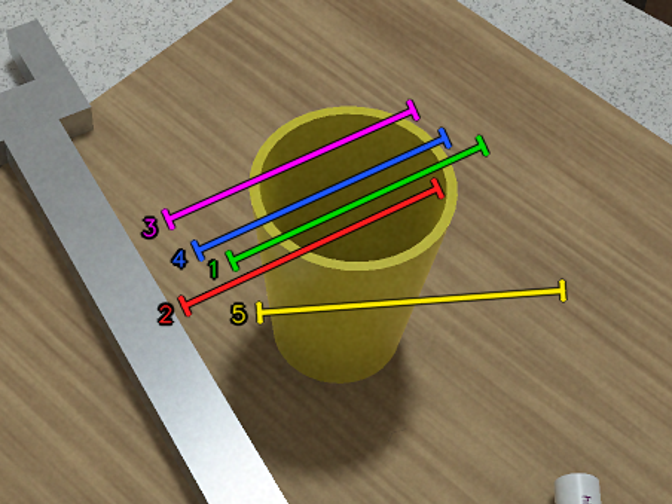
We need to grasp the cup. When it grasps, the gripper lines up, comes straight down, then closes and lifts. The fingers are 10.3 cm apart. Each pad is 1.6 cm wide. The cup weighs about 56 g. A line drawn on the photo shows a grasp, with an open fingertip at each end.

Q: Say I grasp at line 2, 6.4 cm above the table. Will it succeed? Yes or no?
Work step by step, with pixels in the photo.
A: Open fingertips: [184, 306] and [437, 188]
Way in: clear.
The fingers overlap it by 2.5 cm from their tips.
Width at the pads: 6.9 cm
Once gripped, the pads press on it head-on.
Weight: about 56 g
Center of mass: [343, 265], 0.3 cm horizontally from the middle of where it's gripped
The pads can hold that.
Answer: Yes
